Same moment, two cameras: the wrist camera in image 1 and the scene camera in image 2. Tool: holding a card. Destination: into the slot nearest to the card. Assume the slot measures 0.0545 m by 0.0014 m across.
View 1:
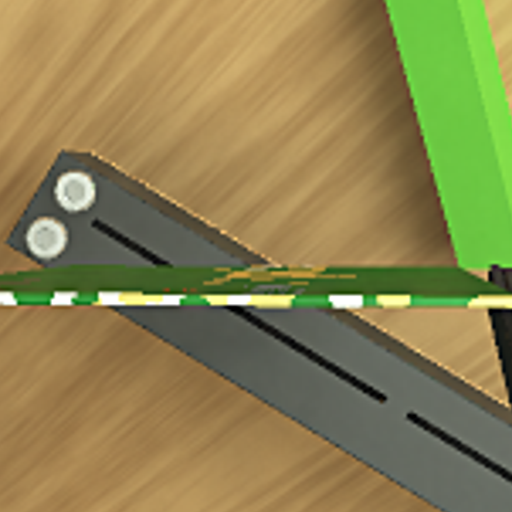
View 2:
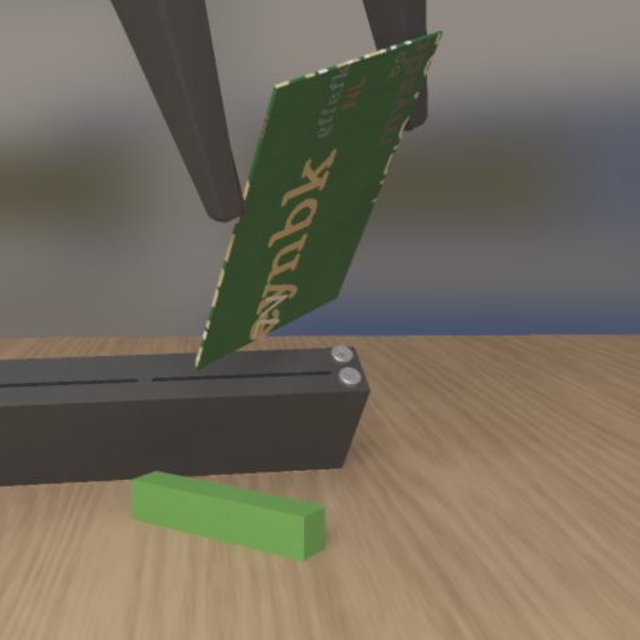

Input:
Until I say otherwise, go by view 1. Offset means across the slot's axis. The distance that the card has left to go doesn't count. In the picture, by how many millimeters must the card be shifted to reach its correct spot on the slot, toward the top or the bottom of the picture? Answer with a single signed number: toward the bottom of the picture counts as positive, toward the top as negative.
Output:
+8.5 mm

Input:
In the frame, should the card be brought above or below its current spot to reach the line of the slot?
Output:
Below

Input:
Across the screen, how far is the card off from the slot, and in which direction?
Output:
4.1 mm to the right

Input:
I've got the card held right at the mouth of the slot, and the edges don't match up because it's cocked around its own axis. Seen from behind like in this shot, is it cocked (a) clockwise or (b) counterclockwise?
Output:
b

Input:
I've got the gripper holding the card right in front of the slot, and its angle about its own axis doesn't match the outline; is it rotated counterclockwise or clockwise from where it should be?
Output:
It's rotated 31° counterclockwise from where it should be.

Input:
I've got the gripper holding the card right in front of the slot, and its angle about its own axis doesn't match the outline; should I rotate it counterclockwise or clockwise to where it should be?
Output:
Rotate it 31° clockwise.

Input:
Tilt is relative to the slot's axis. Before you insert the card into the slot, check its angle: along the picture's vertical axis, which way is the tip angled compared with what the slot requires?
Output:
Down

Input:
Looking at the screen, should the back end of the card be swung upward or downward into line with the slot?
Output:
downward

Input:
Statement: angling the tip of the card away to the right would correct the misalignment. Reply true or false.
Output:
false

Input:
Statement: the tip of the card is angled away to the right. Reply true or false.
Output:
true
